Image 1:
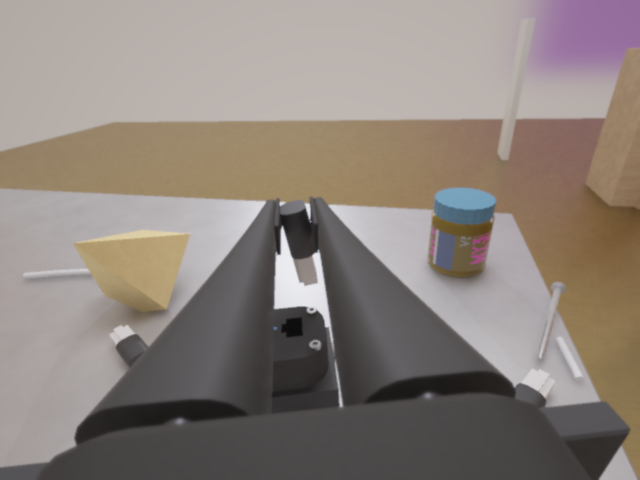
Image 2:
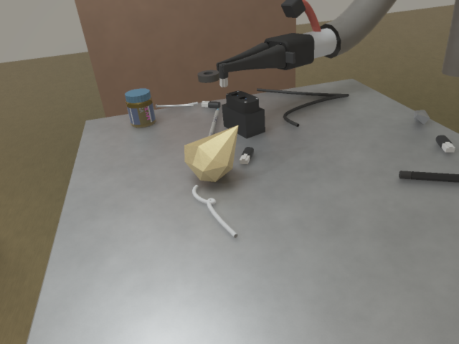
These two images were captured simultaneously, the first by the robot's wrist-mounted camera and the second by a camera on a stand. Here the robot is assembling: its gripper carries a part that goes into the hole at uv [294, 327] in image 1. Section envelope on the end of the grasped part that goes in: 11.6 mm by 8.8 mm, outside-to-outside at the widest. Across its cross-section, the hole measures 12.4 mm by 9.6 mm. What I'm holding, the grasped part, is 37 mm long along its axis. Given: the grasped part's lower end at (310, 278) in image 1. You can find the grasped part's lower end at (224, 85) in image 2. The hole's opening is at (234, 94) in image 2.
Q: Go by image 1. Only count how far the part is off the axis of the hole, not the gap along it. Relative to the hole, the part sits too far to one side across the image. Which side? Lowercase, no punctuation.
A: right
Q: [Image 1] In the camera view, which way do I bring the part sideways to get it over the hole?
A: To the left
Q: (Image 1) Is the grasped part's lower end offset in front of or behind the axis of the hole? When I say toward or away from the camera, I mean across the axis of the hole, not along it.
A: behind
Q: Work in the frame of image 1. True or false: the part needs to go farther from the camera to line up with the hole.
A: False
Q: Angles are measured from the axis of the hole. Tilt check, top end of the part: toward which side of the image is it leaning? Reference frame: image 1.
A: Left
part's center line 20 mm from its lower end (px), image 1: (301, 241)
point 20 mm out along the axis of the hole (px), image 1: (289, 291)
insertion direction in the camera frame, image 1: [0.05, 0.88, 0.48]
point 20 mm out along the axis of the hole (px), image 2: (233, 82)
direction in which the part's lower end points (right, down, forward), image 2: [0.02, 0.79, 0.61]
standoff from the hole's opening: 16.2 mm
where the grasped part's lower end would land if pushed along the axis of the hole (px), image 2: (224, 95)
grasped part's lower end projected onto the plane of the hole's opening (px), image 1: (313, 305)
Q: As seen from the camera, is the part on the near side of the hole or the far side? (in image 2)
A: far
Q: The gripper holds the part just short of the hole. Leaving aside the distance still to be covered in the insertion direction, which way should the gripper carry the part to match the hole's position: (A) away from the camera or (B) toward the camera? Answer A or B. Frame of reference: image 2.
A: B
